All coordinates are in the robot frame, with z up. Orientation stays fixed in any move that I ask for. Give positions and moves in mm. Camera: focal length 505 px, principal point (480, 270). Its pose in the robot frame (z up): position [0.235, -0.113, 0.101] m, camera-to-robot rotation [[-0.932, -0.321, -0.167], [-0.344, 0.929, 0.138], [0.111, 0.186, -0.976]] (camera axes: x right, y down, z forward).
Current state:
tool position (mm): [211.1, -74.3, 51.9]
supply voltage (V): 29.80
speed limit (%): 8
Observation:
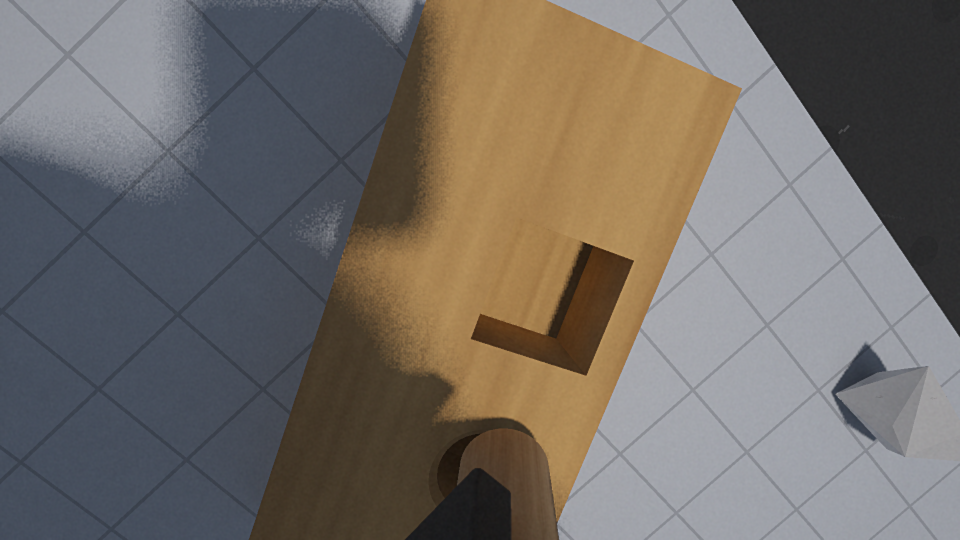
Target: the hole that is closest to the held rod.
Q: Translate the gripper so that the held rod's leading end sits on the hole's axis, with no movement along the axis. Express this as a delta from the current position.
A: [1.7, 4.6, 0.0]
